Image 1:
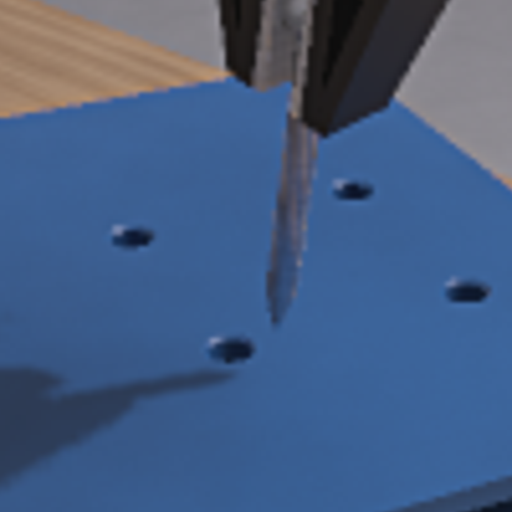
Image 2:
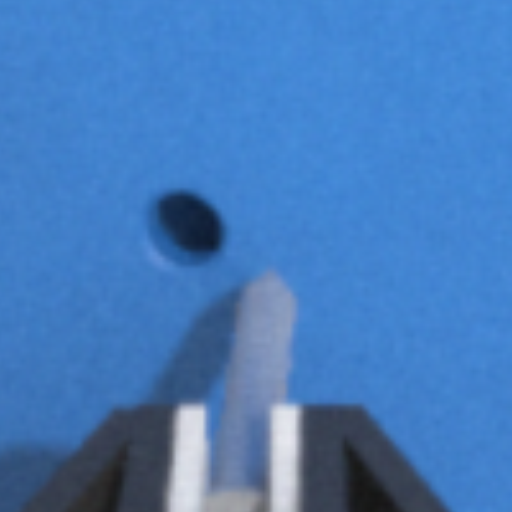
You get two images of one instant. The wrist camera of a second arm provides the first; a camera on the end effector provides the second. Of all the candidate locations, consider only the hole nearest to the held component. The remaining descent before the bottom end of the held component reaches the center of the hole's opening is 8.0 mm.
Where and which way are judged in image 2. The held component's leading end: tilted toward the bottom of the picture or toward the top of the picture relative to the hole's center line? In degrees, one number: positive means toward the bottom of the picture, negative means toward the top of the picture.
0
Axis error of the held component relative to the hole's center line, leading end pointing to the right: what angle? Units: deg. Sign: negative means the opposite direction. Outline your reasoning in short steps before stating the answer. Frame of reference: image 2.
Leading end at [271, 273]
30 mm back along its center line: [252, 412]
If it were straight, that would be at [179, 406]
The difference has a component of 71.3 px to the right
At about 11.62 px/mm, that's 71.3 / 11.62 = 6.1 mm
Its tail end leans asin(6.1 / 30) = 12° that way, so its leading end points to the left
Answer: -12
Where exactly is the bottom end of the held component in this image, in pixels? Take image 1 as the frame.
[275, 328]
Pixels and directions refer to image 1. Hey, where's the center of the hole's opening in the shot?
[229, 348]
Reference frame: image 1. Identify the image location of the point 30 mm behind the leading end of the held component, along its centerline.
[297, 169]
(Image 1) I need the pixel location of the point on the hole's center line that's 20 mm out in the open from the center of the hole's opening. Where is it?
[222, 239]
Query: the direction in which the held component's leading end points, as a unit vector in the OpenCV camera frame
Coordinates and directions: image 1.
[-0.19, 0.66, 0.73]
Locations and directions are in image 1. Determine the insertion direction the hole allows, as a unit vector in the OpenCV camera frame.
[-0.03, 0.76, 0.65]
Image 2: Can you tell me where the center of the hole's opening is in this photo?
[182, 232]
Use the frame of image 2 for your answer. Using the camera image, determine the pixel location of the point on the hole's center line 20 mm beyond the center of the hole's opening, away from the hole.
[119, 311]
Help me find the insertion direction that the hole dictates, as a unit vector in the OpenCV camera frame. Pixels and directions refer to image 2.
[0.26, -0.35, 0.90]
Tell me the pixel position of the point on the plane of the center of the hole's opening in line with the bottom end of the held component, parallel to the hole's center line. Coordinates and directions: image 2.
[292, 242]
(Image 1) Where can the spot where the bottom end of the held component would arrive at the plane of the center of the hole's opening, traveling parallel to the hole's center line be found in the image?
[277, 370]
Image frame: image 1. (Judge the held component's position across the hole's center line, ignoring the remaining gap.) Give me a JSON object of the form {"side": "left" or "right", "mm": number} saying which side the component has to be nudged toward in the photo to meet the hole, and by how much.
{"side": "left", "mm": 7.8}
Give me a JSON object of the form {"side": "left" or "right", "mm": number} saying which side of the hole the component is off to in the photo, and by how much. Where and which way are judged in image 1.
{"side": "right", "mm": 7.8}
